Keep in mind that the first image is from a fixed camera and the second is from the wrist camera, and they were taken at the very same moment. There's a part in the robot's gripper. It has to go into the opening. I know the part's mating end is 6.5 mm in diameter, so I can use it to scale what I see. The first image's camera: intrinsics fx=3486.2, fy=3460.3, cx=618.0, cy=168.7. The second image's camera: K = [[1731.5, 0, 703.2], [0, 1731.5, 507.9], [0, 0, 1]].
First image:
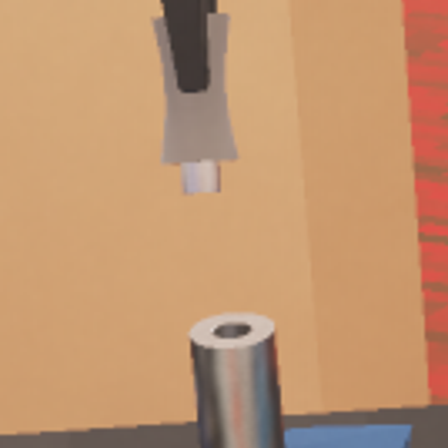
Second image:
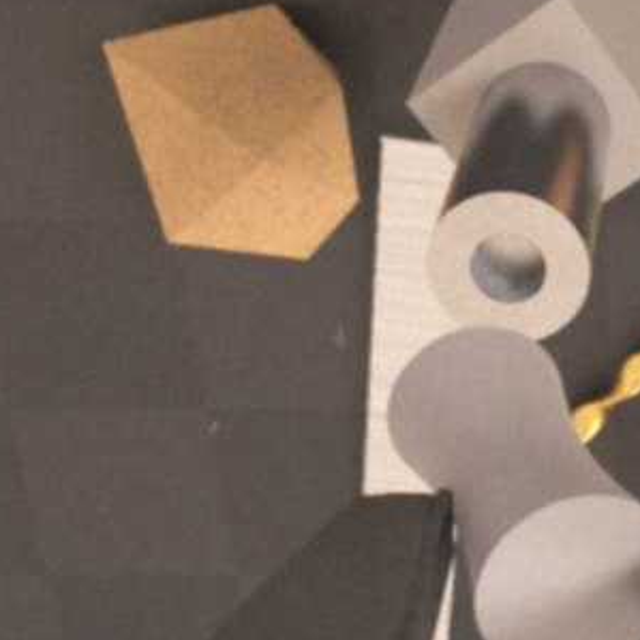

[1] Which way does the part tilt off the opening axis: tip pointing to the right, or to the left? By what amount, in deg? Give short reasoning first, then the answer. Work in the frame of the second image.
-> Tip at (458, 377)
20 mm back along its center line: (534, 510)
If it were straight, that would be at (418, 520)
The difference has a component of 109.5 px to the right
At about 15.37 px/mm, that's 109.5 / 15.37 = 7.1 mm
Its rear end leans asin(7.1 / 20) = 21° that way, so its tip points to the left
Answer: Left, 21 degrees
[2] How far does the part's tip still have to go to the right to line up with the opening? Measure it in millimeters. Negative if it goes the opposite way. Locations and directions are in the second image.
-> +1.6
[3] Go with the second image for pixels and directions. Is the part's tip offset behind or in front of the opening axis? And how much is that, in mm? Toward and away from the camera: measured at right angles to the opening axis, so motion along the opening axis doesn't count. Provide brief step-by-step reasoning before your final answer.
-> The second image: tip at (458, 377), opening at (507, 269)
The first image: tip at (201, 192), opening at (232, 330)
Let g be the gap along the axis, d the offset away from the second image's camera, and s the offset to the right in the second image
s ≈ -1.6 mm
In the second image it looks 8.7 mm out along the axis: 0.42 g + 0.91 d + 0.01 s = 8.7
In the first image it looks 23.4 mm out along the axis: 0.91 g - 0.15 d + 0.38 s = 23.4
Solving: g = 26.0 mm, d = -2.4 mm
Answer: In front, 2.4 mm
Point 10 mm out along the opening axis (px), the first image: (227, 276)
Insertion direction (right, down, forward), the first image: [0.04, 0.93, 0.37]
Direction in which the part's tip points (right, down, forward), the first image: [0.06, 1.00, 0.00]
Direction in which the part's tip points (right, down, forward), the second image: [-0.36, -0.50, 0.79]
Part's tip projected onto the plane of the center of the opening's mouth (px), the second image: (496, 239)
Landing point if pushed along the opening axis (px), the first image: (214, 333)
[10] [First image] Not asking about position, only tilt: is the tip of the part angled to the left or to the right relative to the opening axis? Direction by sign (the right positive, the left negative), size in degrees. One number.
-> -2
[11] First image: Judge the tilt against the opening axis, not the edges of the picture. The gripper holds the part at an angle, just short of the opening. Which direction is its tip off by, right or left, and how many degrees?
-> Left, 2 degrees
